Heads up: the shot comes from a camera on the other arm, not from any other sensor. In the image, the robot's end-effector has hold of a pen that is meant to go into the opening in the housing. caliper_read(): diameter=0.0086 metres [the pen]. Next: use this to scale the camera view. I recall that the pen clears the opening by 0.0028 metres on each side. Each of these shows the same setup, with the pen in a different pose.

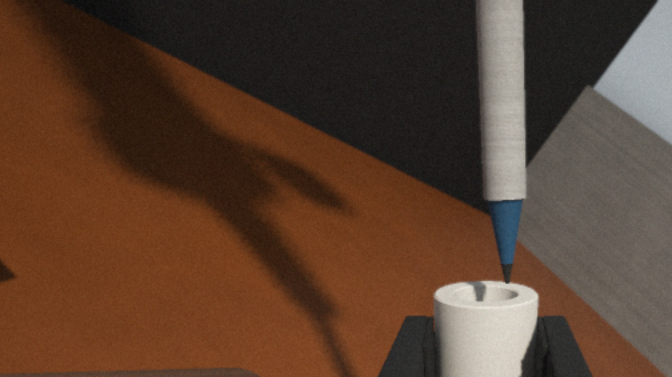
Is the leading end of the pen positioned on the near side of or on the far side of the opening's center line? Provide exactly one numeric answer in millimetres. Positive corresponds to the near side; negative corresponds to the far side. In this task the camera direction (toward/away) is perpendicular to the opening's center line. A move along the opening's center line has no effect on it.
4.2
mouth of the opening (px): (485, 292)
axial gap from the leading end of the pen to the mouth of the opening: 3.2 mm

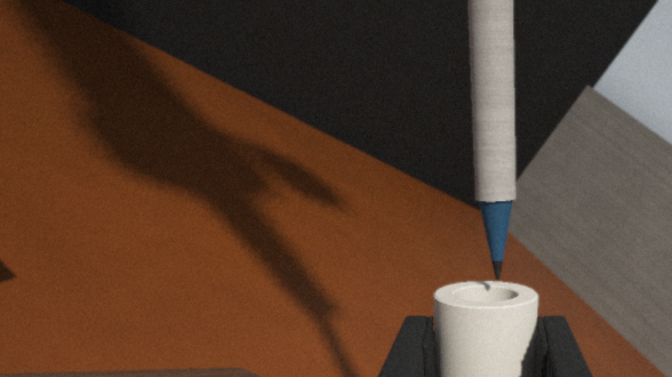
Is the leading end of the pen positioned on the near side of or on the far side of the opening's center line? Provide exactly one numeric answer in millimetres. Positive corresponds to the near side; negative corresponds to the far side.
-2.9
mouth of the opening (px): (485, 292)
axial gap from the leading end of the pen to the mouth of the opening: 2.5 mm

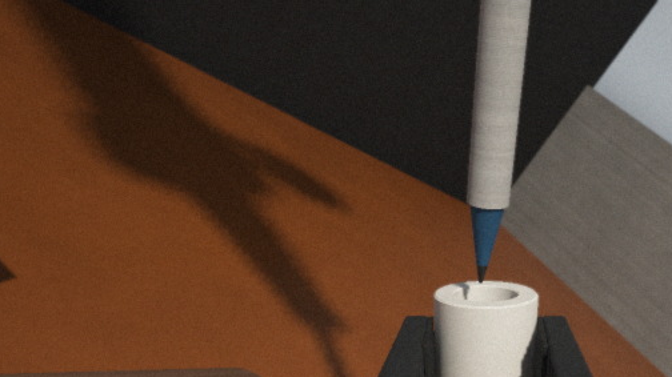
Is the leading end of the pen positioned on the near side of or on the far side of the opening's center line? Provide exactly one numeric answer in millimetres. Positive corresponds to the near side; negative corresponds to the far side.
1.4
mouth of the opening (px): (485, 292)
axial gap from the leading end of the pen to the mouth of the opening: 2.7 mm

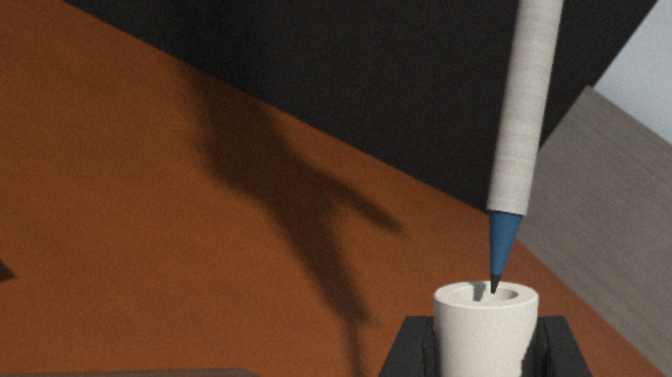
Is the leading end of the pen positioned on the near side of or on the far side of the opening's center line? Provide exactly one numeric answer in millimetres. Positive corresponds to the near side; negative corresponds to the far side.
1.6
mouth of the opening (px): (485, 292)
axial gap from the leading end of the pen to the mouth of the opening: 0.2 mm

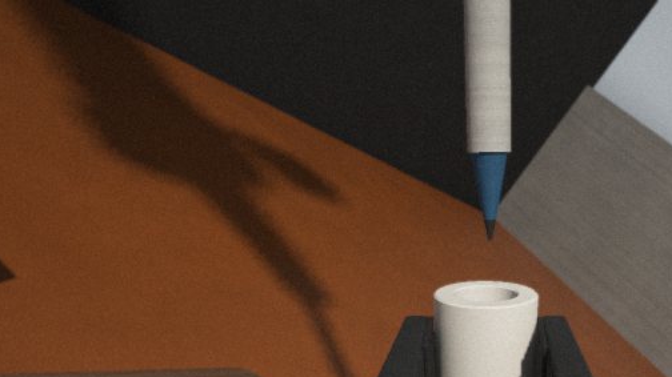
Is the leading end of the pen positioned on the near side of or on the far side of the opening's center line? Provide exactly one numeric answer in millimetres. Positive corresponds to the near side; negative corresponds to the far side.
2.7
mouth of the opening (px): (485, 292)
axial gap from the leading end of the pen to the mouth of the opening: 12.1 mm

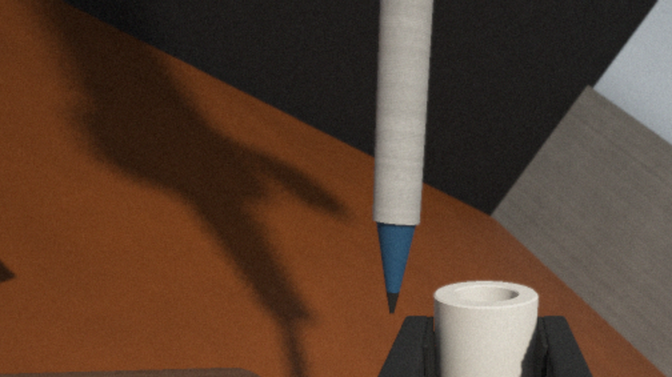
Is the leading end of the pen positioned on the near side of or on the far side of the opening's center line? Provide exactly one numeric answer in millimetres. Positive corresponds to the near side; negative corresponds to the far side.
15.8
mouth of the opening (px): (485, 292)
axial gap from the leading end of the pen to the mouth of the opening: 0.2 mm

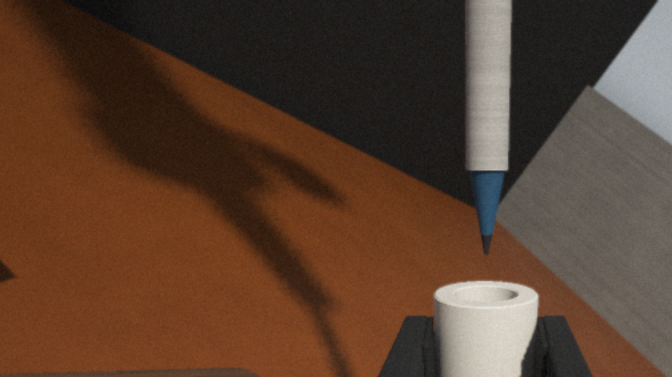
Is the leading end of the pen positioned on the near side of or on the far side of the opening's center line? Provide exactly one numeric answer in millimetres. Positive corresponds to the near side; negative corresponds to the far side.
0.0
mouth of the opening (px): (485, 292)
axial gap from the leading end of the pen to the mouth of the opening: 8.6 mm

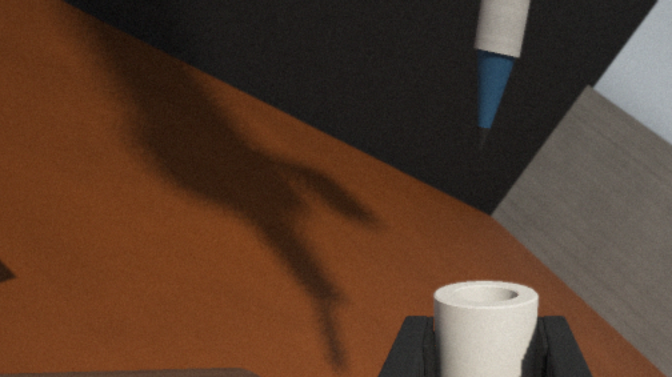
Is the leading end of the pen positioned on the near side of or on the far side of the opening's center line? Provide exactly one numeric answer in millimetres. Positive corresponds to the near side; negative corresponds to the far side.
1.8
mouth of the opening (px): (485, 292)
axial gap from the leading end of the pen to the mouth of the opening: 30.0 mm
